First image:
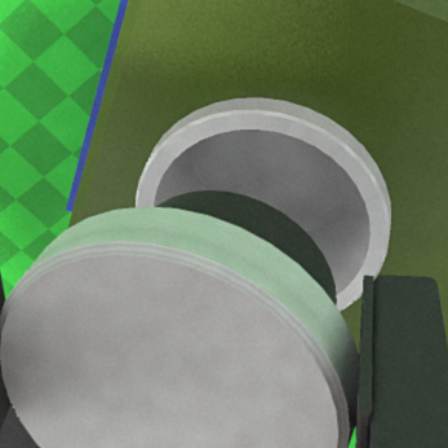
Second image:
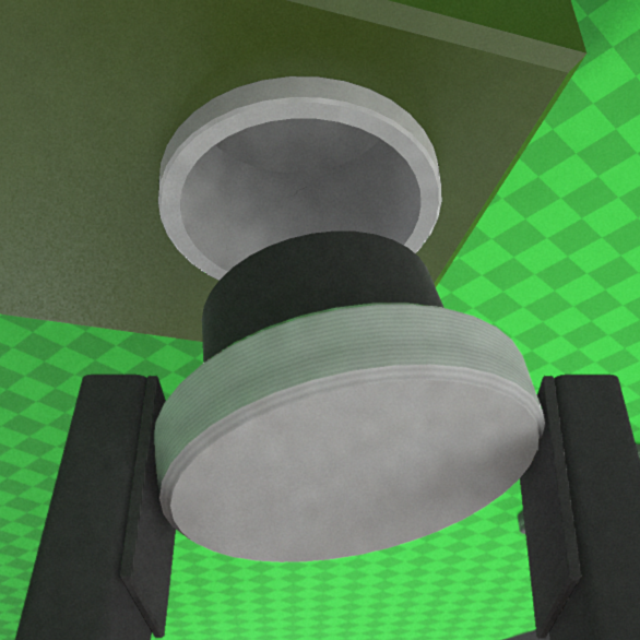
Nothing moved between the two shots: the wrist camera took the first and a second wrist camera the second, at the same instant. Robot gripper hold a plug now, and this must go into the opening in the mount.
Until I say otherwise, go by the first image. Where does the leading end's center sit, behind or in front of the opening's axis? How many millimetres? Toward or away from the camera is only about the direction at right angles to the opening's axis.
in front, 0.5 mm

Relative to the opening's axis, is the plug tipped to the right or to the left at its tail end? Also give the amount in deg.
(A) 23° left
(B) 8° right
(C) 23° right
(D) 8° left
D

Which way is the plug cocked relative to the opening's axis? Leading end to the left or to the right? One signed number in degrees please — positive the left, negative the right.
-8
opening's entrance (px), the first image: [261, 227]
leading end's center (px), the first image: [231, 285]
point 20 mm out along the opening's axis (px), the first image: [236, 314]
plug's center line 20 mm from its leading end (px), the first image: [176, 385]
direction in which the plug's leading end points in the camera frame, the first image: [0.23, -0.57, 0.79]
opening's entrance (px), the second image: [301, 212]
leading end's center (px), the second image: [318, 311]
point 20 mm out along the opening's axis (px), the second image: [307, 340]
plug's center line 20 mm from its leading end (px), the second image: [352, 456]
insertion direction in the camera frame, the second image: [-0.06, -0.85, 0.53]
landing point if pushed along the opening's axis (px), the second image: [313, 216]
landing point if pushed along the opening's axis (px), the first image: [250, 221]

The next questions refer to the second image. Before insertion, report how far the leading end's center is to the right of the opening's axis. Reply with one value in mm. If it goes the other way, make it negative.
1.5

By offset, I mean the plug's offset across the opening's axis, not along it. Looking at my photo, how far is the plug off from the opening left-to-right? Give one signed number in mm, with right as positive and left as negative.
+1.5 mm

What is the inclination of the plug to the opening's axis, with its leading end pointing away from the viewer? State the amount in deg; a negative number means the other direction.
0
